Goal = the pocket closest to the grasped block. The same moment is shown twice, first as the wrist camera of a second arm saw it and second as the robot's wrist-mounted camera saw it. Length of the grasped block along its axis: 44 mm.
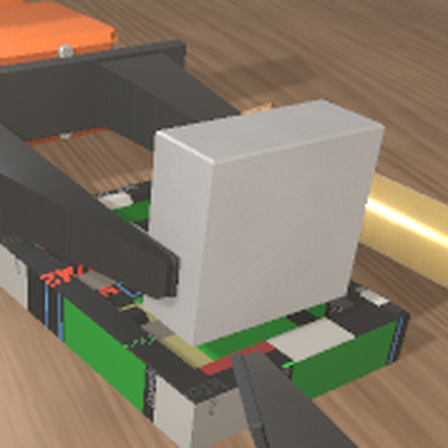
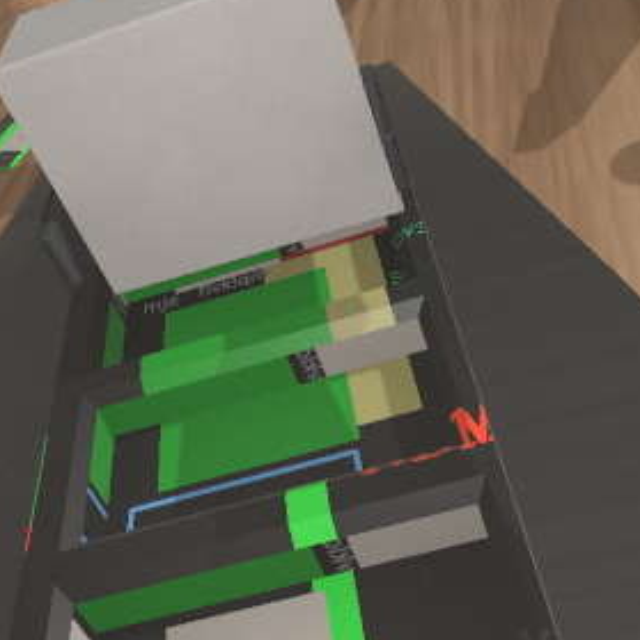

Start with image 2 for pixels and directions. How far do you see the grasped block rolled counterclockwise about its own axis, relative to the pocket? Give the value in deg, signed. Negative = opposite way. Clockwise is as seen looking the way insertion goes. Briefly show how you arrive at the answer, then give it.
Across its lower end, its midline runs from (126, 256) to (391, 177)
Matched to the pocket, that would run from (125, 259) to (390, 174)
So it's rolled about 2° clockwise
So: -2

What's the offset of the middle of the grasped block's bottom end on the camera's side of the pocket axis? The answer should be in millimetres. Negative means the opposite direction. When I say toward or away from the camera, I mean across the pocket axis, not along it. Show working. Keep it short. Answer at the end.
Image 2: lower end at (254, 218), pocket at (242, 270)
Image 1: lower end at (246, 303), pocket at (245, 311)
Let g be the gap along the axis, d the offset away from image 2's camera, and s the offset to the right in image 2
s ≈ 5.5 mm
In image 2 it looks 7.0 mm out along the axis: 0.78 g + 0.62 d - 0.01 s = 7.0
In image 1 it looks 2.0 mm out along the axis: 0.86 g - 0.28 d - 0.43 s = 2.0
Solving: g = 6.2 mm, d = 3.5 mm
So: -3.5

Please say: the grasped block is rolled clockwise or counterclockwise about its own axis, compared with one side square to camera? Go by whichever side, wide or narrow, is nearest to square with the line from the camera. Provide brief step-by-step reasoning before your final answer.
Across its lower end, its midline runs from (126, 256) to (391, 177)
Square to the camera, that would run from (126, 275) to (382, 160)
So it's rolled about 13° clockwise
So: clockwise
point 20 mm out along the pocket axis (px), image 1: (255, 240)
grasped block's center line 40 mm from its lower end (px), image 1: (270, 145)
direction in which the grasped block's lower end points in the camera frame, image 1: [-0.04, 0.81, 0.59]
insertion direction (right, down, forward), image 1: [-0.03, 0.81, 0.59]
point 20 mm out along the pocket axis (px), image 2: (200, 178)
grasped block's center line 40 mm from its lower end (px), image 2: (162, 13)
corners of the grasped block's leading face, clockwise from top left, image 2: (131, 223), (381, 146), (401, 212), (120, 293)
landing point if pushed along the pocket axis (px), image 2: (266, 245)
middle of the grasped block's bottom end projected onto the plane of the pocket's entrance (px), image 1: (243, 324)
